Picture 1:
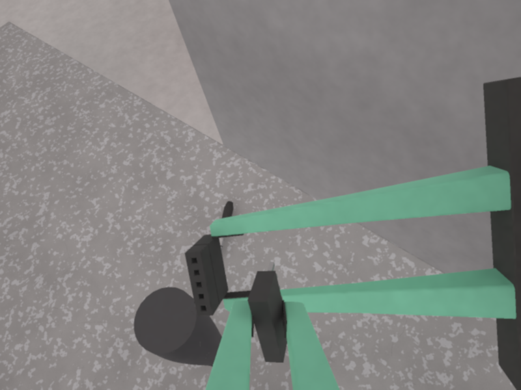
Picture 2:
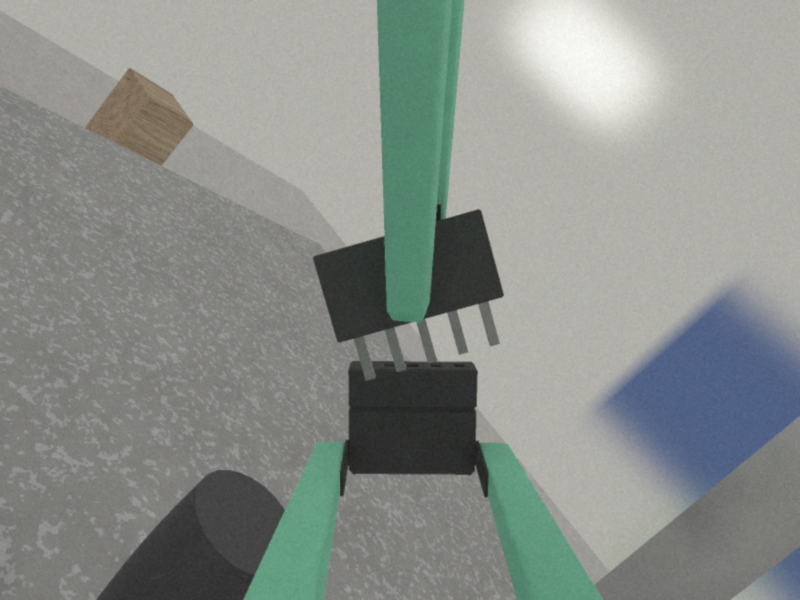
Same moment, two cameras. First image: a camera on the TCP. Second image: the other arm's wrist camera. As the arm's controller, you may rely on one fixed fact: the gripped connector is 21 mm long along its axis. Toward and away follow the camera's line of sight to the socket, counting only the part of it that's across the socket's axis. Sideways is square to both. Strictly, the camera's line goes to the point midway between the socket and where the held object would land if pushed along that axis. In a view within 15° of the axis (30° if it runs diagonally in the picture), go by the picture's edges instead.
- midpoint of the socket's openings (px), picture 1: (198, 284)
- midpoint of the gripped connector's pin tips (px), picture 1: (277, 286)
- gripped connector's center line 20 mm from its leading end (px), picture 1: (266, 330)
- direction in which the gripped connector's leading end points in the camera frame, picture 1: [0.22, -0.47, 0.85]
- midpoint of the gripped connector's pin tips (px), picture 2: (432, 361)
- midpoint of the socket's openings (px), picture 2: (412, 365)
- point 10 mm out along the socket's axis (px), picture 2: (413, 319)
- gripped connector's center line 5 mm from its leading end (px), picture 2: (423, 331)
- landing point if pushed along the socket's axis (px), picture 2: (431, 421)
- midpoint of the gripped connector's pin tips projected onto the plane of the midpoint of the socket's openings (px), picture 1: (281, 275)

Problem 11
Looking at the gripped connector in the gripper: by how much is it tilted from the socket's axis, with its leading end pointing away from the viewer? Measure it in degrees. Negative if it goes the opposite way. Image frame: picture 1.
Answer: -15.3

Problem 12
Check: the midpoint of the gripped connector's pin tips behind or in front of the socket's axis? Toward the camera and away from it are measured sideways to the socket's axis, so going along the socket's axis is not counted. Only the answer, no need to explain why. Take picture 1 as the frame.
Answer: in front

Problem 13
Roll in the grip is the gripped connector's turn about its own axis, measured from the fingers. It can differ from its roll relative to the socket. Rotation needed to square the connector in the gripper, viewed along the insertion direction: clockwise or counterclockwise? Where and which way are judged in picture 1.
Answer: Clockwise

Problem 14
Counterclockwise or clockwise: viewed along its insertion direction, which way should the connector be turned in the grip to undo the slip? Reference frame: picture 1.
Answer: It should be turned clockwise in the grip.
